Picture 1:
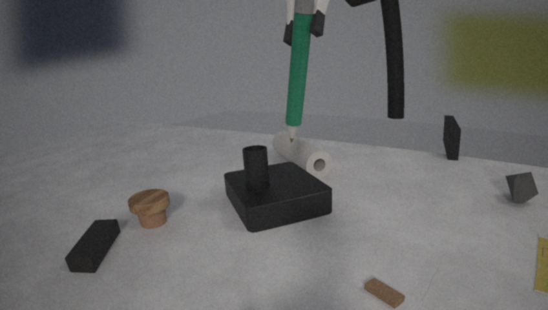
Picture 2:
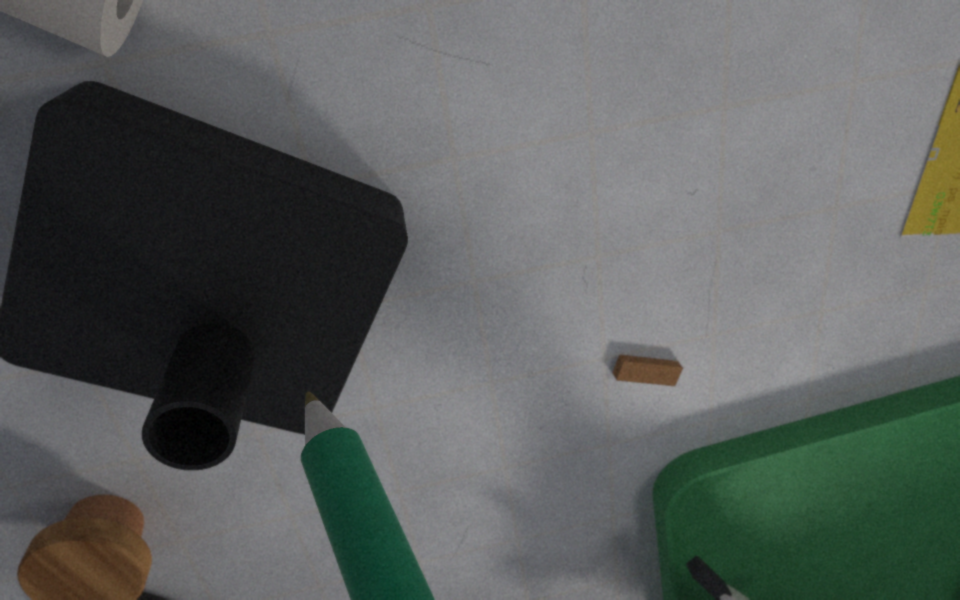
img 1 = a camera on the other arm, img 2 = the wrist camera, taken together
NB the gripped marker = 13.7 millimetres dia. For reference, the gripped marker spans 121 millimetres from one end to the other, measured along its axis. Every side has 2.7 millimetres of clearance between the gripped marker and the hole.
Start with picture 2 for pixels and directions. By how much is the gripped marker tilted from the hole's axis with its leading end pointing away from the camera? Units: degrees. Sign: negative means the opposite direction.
-3

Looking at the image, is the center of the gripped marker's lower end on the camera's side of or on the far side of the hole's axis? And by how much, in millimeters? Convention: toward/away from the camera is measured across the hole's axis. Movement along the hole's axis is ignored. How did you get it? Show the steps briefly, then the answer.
Picture 2: leading end at [308, 393], hole at [189, 437]
Picture 1: leading end at [291, 141], hole at [254, 148]
Let g be the gap along the axis, d the offset away from picture 2's camera, and s the offset to the right in picture 2
s ≈ 25.3 mm
In picture 2 it looks -15.4 mm out along the axis: 0.66 g + 0.75 d - 0.08 s = -15.4
In picture 1 it looks 3.0 mm out along the axis: 0.97 g - 0.1 d - 0.24 s = 3.0
Solving: g = 6.9 mm, d = -23.9 mm
So: 23.9 mm to the camera's side

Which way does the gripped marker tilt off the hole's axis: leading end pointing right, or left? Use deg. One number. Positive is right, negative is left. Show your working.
Leading end at [308, 393]
50 mm back along its center line: [379, 567]
If it were straight, that would be at [291, 564]
The difference has a component of 89.8 px right
At about 5.47 px/mm, that's 89.8 / 5.47 = 16.4 mm
Its back end leans asin(16.4 / 50) = 19° that way, so its leading end points left
So: -19

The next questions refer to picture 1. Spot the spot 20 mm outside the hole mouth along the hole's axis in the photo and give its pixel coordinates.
[252, 126]

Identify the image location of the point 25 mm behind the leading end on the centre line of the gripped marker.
[293, 116]

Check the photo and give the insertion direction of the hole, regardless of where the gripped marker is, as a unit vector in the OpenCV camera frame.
[0.06, 0.96, 0.28]

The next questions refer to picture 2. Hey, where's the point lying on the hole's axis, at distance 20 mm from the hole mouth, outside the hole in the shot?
[171, 494]

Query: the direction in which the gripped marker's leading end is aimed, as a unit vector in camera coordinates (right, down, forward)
[-0.45, -0.56, 0.70]

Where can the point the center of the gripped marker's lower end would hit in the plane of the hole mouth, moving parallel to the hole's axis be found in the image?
[309, 377]

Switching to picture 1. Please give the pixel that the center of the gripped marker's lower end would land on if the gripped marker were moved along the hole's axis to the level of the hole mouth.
[291, 149]

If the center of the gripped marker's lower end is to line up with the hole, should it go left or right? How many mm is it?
32.9 mm left
